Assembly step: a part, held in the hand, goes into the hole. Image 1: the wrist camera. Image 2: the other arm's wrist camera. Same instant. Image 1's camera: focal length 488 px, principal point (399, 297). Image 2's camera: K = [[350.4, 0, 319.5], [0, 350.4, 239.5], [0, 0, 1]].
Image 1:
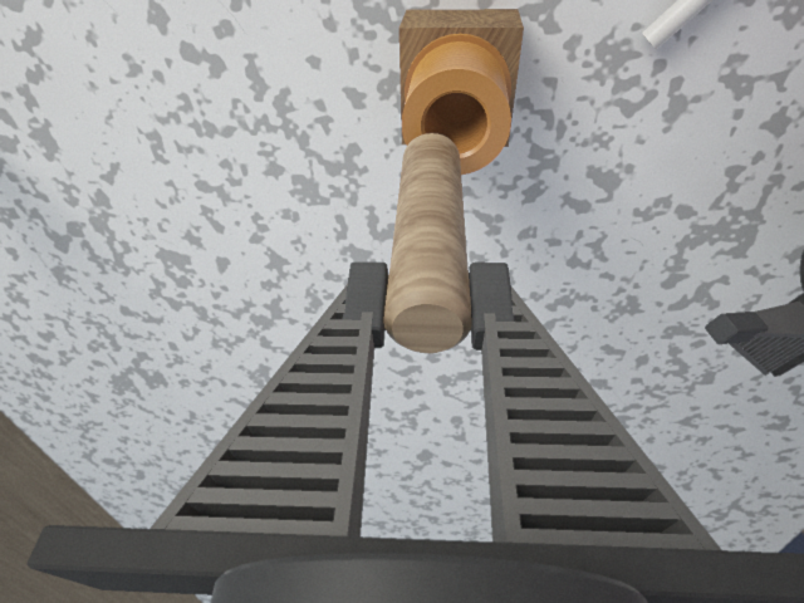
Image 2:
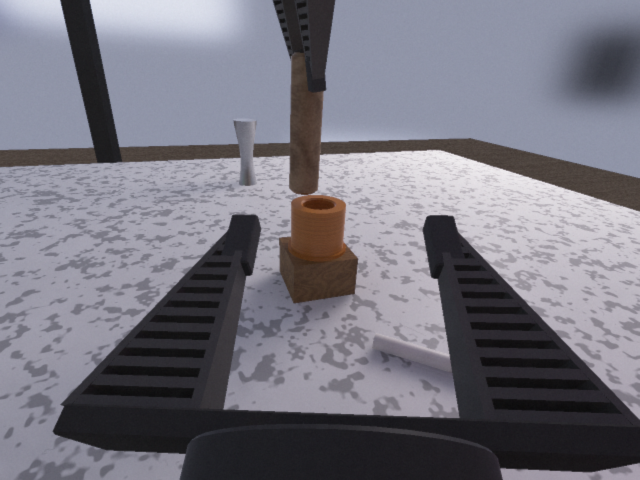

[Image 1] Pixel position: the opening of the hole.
(455, 126)

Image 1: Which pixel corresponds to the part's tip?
(431, 158)

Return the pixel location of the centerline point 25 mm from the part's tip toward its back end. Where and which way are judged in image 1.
(430, 196)

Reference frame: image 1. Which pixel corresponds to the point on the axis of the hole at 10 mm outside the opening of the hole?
(454, 138)

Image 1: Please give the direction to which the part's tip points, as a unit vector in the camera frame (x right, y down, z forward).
[0.06, -0.67, 0.74]

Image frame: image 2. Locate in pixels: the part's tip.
(303, 190)

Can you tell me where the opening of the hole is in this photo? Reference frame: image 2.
(318, 203)

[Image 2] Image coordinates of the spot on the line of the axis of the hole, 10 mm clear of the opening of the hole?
(319, 189)

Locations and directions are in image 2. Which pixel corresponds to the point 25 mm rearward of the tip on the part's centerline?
(304, 153)

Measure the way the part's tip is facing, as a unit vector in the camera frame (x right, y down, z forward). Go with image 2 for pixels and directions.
[-0.06, 0.88, 0.47]

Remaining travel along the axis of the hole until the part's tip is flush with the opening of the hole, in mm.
6.9 mm

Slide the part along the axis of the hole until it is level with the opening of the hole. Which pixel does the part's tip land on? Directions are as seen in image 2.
(303, 200)

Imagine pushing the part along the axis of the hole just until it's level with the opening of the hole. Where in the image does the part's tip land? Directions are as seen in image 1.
(432, 149)

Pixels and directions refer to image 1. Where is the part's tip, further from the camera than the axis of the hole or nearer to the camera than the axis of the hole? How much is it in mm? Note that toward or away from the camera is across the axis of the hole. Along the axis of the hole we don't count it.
8.9 mm further

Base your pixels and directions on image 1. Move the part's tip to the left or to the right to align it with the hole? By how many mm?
7.2 mm right

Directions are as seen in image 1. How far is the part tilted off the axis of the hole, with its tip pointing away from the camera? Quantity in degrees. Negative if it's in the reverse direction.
0

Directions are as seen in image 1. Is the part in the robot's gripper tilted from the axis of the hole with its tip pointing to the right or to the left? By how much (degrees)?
3 degrees left

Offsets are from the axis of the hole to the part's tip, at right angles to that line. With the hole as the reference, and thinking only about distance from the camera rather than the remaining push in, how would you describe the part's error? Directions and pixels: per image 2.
Further from the camera than the target

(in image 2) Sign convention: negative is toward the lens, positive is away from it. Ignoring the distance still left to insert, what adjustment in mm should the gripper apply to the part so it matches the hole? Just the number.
-4.7
